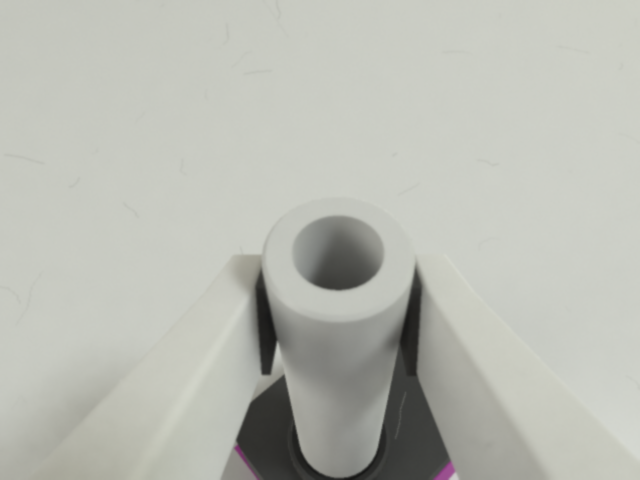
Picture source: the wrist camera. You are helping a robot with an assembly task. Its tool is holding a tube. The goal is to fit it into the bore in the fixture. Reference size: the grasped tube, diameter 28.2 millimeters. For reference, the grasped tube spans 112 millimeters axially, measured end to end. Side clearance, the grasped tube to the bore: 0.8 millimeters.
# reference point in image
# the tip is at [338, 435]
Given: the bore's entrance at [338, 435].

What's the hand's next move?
It's lined up and straight, so push it straight in.
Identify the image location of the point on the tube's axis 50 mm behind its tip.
[338, 380]
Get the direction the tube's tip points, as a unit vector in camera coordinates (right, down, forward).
[0.04, 0.60, 0.80]
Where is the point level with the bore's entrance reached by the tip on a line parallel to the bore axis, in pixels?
[338, 436]
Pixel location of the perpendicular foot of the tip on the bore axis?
[338, 434]
